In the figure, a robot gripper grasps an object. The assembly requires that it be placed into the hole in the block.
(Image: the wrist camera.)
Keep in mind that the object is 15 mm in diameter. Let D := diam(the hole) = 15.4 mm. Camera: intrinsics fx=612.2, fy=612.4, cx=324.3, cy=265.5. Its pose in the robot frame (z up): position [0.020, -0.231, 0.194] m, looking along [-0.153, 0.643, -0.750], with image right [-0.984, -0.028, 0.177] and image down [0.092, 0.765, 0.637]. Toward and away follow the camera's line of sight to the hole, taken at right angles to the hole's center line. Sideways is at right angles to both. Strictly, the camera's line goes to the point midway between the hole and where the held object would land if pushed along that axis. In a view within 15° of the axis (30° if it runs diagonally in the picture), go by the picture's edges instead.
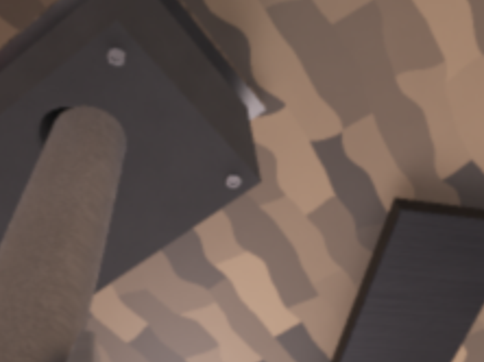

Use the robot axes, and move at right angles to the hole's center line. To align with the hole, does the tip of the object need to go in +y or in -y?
+y

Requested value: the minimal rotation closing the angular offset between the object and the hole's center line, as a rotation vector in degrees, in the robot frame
[-2, -2, 0]

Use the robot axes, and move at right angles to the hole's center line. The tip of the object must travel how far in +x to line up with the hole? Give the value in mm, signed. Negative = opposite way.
+7.7

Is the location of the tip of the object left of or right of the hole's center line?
right

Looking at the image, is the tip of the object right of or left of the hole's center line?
right

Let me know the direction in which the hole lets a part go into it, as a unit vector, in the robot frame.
[0.00, 0.00, -1.00]

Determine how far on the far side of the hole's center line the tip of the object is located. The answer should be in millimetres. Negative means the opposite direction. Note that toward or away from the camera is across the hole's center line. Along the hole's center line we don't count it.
-10.6

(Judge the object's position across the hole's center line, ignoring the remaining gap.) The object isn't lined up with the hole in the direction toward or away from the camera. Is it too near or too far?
Too near

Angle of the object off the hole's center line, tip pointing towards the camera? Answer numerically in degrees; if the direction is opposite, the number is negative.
-1

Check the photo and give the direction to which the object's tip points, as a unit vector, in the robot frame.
[-0.03, 0.04, -1.00]
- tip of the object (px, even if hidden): [91, 135]
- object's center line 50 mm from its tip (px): [44, 278]
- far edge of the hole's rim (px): [66, 163]
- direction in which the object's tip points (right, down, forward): [-0.15, -0.61, 0.78]
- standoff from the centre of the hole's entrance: 15.4 mm
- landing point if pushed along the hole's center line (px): [98, 104]
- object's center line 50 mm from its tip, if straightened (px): [56, 286]
